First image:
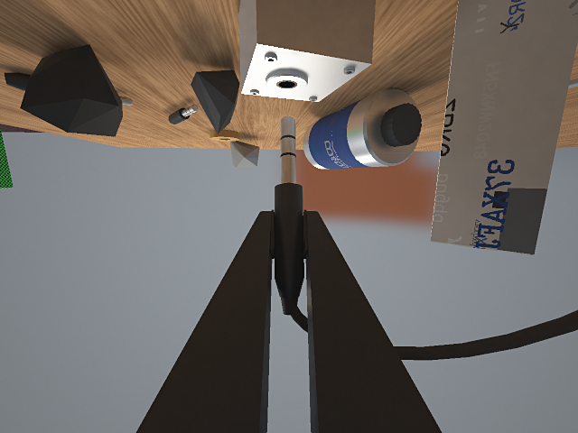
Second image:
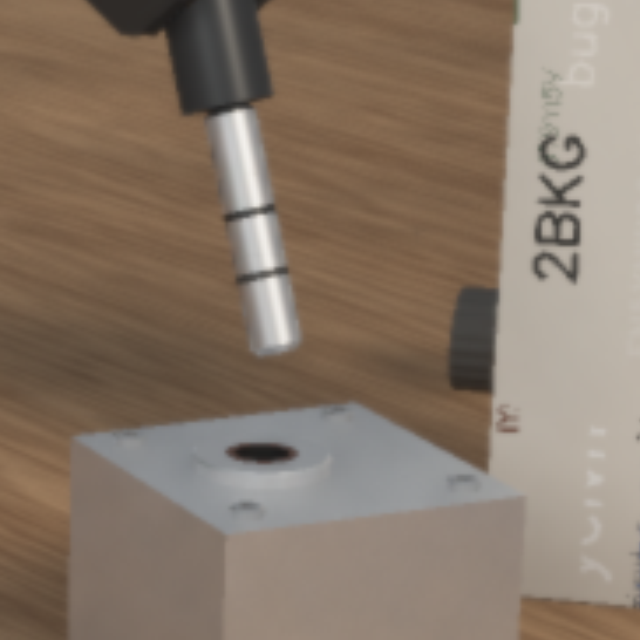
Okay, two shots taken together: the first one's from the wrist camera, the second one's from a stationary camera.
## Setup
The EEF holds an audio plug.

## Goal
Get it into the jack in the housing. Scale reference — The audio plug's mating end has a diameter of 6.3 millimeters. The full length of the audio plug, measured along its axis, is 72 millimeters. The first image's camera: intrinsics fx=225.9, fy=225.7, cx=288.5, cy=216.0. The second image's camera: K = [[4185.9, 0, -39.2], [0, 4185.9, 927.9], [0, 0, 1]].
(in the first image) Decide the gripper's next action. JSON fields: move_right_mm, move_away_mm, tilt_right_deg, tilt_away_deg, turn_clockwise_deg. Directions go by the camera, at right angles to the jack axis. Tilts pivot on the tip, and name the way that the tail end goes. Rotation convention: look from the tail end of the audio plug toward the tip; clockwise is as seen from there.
{"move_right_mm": -0.4, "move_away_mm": -1.7, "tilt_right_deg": 0, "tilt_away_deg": 20, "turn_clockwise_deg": 0}

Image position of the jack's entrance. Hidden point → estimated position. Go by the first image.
x=286, y=84

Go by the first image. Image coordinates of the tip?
x=287, y=119

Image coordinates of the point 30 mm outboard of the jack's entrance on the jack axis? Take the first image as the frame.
x=286, y=160

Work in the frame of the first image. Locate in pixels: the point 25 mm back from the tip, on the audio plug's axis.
x=288, y=175

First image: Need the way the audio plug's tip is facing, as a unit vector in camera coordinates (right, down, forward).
[-0.01, -0.99, 0.16]

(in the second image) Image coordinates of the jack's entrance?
x=261, y=453

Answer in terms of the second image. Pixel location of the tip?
x=277, y=352

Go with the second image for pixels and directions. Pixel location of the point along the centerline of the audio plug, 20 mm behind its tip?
x=244, y=188

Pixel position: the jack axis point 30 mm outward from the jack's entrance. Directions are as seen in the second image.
x=270, y=210

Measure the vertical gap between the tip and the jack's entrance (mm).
12.8

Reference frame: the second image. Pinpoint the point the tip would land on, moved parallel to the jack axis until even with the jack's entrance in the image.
x=274, y=455

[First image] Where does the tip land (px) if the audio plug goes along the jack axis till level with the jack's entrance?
x=287, y=86
